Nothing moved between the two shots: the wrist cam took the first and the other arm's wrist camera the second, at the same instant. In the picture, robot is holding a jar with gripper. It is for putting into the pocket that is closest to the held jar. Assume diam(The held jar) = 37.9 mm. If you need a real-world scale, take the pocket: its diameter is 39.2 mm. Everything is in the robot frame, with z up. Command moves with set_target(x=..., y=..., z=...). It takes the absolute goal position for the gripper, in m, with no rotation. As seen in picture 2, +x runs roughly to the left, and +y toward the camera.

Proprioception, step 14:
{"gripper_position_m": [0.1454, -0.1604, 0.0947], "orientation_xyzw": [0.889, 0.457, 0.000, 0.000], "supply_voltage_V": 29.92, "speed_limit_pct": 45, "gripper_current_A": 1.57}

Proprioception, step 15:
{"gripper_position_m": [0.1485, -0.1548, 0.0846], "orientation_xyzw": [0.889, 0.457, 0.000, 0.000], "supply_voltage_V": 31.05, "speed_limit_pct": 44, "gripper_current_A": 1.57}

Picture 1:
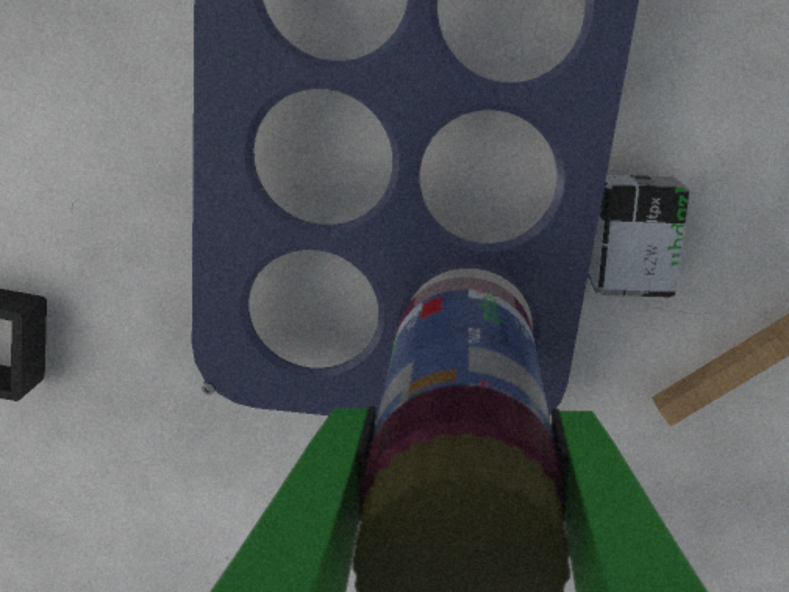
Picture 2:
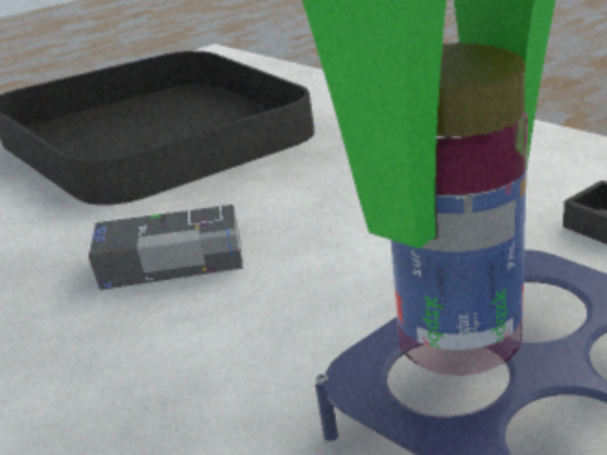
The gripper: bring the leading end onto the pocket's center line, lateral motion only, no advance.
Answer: set_target(x=0.1527, y=-0.1565, z=0.0846)
